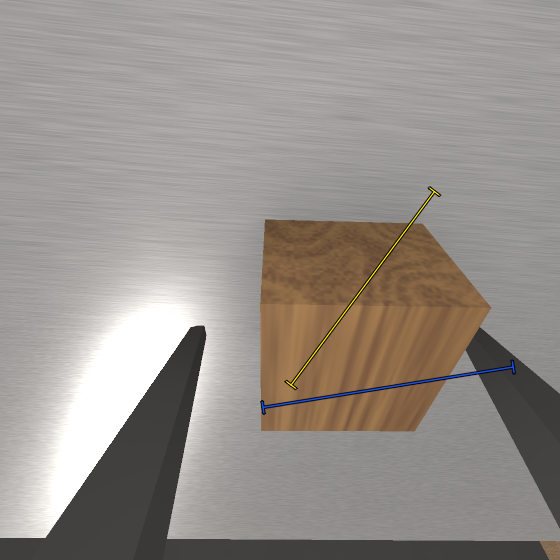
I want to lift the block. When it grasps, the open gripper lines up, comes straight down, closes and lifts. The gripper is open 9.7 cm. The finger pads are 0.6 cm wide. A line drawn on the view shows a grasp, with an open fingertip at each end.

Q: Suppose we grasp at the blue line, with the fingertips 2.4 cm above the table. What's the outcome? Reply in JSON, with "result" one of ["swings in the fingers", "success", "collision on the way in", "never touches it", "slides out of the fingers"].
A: {"result": "slides out of the fingers"}
